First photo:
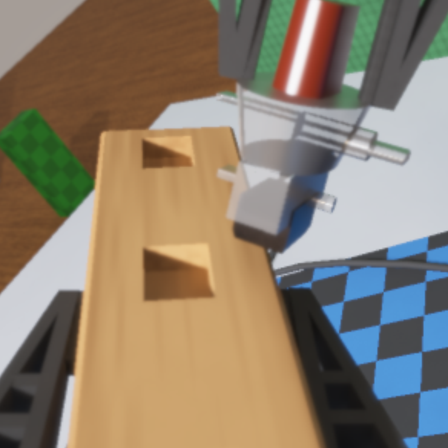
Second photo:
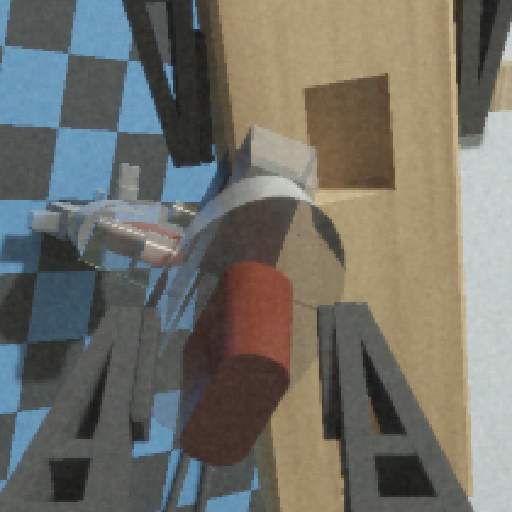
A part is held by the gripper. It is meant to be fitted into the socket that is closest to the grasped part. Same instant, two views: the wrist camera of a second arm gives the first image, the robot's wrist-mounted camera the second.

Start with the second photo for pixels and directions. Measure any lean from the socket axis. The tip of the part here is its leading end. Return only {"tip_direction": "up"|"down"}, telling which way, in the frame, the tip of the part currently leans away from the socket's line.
{"tip_direction": "up"}
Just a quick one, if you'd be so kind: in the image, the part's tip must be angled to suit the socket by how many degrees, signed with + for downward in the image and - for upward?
+9°
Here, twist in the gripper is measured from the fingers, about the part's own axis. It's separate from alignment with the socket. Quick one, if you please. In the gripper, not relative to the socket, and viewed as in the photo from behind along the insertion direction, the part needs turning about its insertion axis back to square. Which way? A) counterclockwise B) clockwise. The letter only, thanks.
A
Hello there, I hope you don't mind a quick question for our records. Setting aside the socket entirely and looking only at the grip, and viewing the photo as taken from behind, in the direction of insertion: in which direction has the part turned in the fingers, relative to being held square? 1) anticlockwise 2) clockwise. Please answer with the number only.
2
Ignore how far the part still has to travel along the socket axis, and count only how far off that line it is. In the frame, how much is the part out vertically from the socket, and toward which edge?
6 mm, toward the bottom edge
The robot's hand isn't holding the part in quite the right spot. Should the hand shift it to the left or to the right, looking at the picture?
It should shift it to the right.
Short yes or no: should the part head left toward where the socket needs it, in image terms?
No
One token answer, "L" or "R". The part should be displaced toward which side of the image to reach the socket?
R
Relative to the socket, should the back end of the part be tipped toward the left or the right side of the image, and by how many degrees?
Toward the right side, 12 degrees
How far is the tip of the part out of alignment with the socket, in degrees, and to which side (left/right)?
12 degrees, right
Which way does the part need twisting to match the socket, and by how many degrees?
Counterclockwise, 29°
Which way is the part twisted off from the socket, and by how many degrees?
Clockwise, 29°
